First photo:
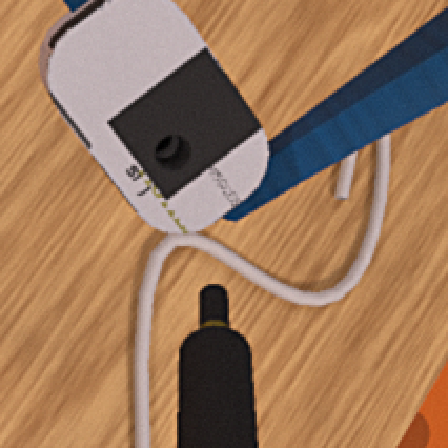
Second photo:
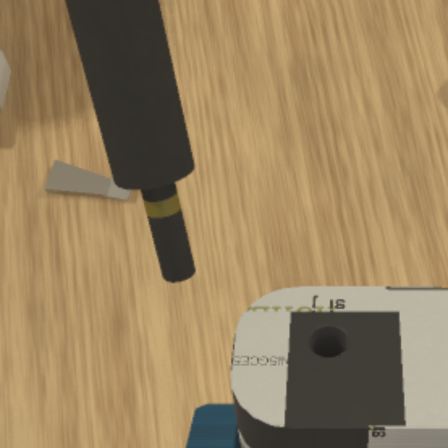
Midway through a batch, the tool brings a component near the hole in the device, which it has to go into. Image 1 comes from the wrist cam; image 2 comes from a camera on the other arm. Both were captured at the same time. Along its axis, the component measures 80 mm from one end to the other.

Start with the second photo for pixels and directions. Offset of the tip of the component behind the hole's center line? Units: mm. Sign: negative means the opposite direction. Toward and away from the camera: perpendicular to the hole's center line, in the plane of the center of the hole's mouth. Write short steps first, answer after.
The second photo: leading end at x=179, y=274, hole at x=328, y=340
The first photo: leading end at x=213, y=295, hole at x=172, y=152
Let g be the gap along the axis, d the offset away from the second photo's camera, and s the offset to the right in the second photo
s ≈ -17.2 mm
In the second photo it looks 8.6 mm out along the axis: 0.61 g + 0.79 d + 0.11 s = 8.6
In the first photo it looks -9.7 mm across the axis (right is positive): -1.0 d - 0.03 s = -9.7
Solving: g = 4.0 mm, d = 10.2 mm
So: +10.2
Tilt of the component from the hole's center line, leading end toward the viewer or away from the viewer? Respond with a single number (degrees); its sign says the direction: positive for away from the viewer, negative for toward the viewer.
-19
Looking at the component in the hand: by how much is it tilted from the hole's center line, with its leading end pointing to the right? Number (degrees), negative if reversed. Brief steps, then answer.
Leading end at x=179, y=274
30 mm back along its center line: x=121, y=37
If it were straight, that would be at x=138, y=74
The difference has a component of 20.7 px to the left
At about 9.75 px/mm, that's 20.7 / 9.75 = 2.1 mm
Its rear end leans asin(2.1 / 30) = 4° that way, so its leading end points to the right
So: +4
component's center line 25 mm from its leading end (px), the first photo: x=216, y=411
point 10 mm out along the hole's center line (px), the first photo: x=186, y=167
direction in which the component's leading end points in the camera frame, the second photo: [0.12, 0.88, 0.45]
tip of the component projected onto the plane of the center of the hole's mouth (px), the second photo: x=183, y=295
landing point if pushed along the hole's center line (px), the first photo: x=207, y=287
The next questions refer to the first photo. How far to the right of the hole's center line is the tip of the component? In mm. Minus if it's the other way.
+4.8
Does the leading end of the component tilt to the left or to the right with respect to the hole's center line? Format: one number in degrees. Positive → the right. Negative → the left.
+11
